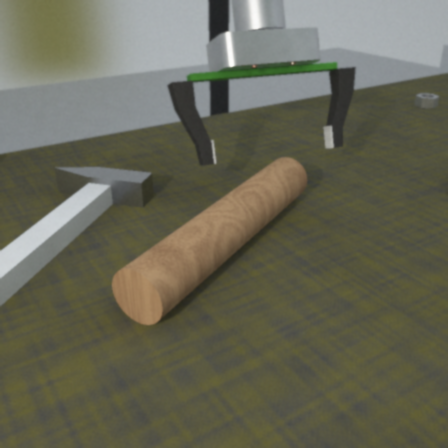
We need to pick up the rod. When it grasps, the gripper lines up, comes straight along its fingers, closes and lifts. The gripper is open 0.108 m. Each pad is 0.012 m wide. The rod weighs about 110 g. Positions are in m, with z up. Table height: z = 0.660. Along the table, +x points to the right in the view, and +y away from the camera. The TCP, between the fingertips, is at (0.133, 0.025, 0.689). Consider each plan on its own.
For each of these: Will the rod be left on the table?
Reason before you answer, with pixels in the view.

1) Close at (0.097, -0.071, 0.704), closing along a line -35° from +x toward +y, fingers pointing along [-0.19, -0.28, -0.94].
Open fingertips: (172, 169) and (305, 205)
Their height above the table: 0.044 m
Way in: clear.
Between the pads: nothing. They close 0.007 m short of it.
Answer: Yes

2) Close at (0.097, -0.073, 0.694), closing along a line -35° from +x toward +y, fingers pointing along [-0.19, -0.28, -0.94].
Open fingertips: (173, 182) and (304, 219)
Their height above the table: 0.034 m
Way in: clear.
The fingers overlap it by 0.003 m from their tips.
They meet a corner or a slope.
That's too steep for friction to hold.
Answer: Yes

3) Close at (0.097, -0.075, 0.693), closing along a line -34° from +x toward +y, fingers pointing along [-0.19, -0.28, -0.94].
Open fingertips: (172, 184) and (305, 222)
Their height above the table: 0.033 m
Way in: clear.
The fingers overlap it by 0.004 m from their tips.
They meet a corner or a slope.
That's too steep for friction to hold.
Answer: Yes

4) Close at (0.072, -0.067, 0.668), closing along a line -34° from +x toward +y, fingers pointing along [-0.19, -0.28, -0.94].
Open fingertips: (142, 210) and (262, 249)
Their height above the table: 0.008 m
Way in: clear.
The fingers overlap it by 0.031 m from their tips.
Width at the pads: 0.035 m
Once gripped, the pads press on it head-on.
Weight: about 110 g
Center of mass: (227, 224)
The pads can hold that.
Answer: No

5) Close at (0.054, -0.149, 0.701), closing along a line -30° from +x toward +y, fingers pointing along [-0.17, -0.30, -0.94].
Open fingertips: (85, 224) and (245, 273)
Their height above the table: 0.041 m
Way in: clear.
Between the pads: nothing. They close 0.004 m short of it.
Answer: Yes
